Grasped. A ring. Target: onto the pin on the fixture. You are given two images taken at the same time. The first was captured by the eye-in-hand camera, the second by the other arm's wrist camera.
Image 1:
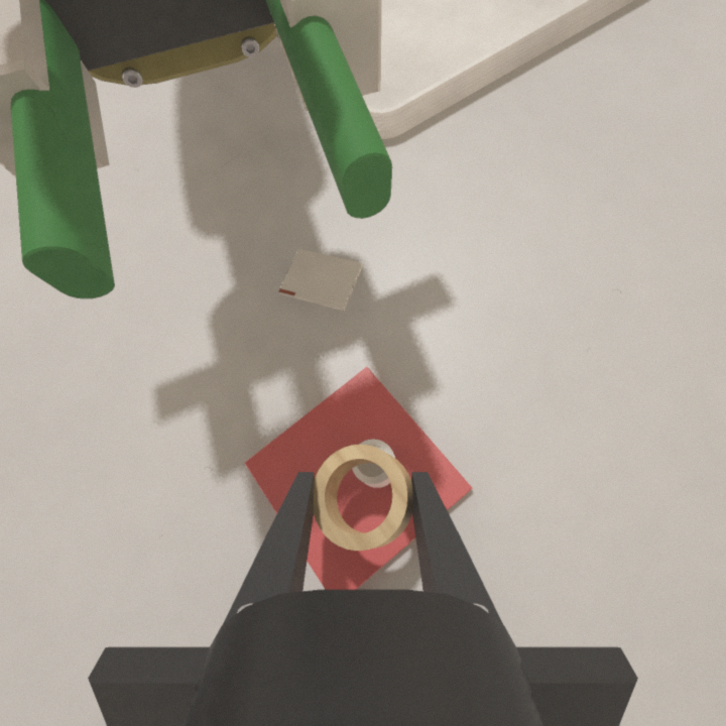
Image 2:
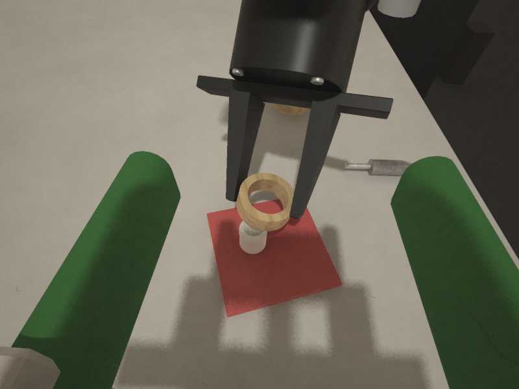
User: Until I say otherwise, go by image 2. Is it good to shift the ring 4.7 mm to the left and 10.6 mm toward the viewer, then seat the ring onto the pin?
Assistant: No. Tilt the ring's back end 9° to the left and 3° away from the viewer, pivoting on its lower end. Then make that move, and push it straight on.
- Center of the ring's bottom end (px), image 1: x=368, y=497
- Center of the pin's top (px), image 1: x=372, y=460
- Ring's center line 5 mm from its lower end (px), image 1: x=363, y=496
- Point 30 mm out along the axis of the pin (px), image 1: x=358, y=443
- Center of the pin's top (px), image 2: x=253, y=227
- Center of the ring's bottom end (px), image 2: x=263, y=206
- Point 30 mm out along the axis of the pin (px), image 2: x=255, y=189
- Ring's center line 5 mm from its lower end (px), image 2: x=266, y=201
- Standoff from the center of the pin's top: 3.6 mm
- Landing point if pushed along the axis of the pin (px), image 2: x=263, y=210
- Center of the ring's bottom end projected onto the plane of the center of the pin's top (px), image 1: x=369, y=497
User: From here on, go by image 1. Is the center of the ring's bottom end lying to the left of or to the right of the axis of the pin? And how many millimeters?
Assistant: Left, 0.9 mm
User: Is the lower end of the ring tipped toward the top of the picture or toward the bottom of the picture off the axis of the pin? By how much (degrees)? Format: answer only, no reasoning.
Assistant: 0°
